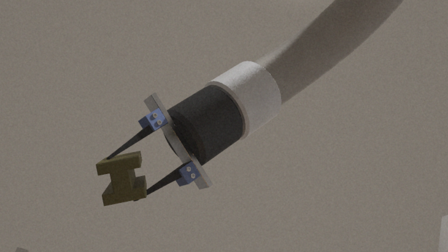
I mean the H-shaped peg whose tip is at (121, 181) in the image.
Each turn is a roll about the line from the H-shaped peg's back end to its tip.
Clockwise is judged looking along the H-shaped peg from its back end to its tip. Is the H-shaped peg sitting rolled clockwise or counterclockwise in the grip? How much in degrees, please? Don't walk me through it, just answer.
21° counterclockwise
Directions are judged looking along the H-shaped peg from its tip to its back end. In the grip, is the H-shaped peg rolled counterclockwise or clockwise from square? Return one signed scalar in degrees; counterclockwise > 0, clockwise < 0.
-21
